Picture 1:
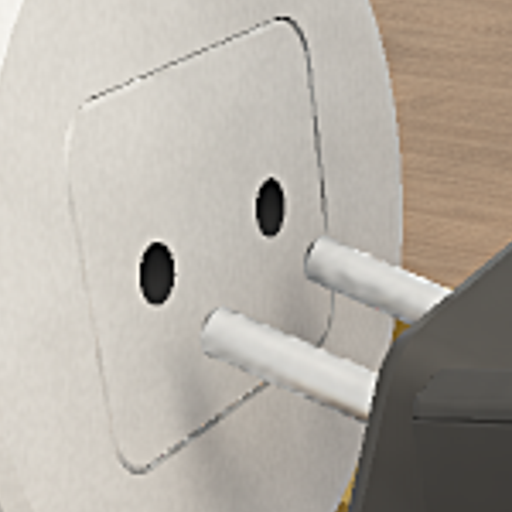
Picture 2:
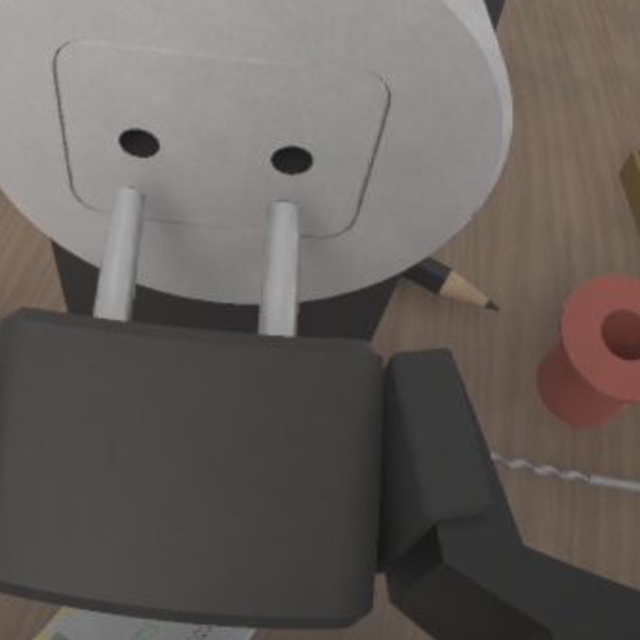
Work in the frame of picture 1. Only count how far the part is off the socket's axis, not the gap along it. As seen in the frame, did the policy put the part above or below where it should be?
Below

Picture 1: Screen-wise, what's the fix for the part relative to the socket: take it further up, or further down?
Take it further up on the screen.

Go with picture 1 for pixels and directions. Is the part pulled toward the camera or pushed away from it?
pushed

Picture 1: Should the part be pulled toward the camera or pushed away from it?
pulled

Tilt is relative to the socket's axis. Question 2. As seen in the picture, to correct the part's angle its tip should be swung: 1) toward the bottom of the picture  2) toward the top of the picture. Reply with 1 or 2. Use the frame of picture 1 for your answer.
1

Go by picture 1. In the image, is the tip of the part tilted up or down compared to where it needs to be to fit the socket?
up

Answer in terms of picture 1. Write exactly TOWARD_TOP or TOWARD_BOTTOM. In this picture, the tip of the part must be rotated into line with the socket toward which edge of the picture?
TOWARD_BOTTOM

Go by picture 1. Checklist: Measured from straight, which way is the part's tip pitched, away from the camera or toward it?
The tip is pitched 8° toward the camera.

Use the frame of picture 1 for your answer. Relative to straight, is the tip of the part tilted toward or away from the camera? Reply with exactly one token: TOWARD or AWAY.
TOWARD
